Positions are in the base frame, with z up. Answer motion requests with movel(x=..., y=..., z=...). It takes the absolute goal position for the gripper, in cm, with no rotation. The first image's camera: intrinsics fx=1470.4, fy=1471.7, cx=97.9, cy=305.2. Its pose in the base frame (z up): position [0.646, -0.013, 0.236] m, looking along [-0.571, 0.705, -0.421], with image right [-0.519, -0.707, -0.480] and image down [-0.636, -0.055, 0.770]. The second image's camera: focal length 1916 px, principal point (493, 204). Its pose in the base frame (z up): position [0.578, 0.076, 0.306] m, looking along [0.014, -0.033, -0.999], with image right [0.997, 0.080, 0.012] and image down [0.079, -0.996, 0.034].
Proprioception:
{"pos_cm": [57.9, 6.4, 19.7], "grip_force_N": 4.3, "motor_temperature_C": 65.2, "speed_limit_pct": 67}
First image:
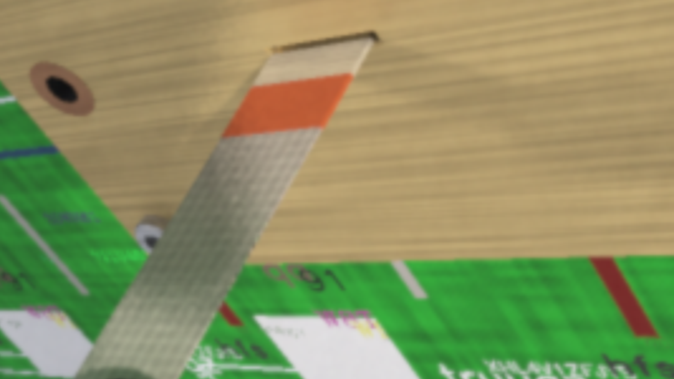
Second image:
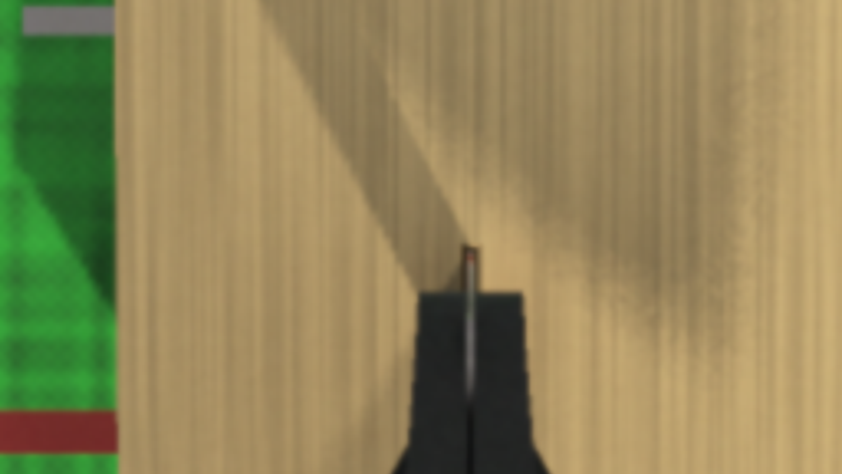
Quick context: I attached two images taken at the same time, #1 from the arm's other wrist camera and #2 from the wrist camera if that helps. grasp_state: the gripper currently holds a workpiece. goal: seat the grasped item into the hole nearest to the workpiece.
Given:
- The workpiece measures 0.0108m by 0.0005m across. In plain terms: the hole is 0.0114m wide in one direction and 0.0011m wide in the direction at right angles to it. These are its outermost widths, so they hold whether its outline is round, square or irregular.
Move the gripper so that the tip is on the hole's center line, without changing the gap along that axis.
movel(x=57.9, y=6.4, z=19.7)
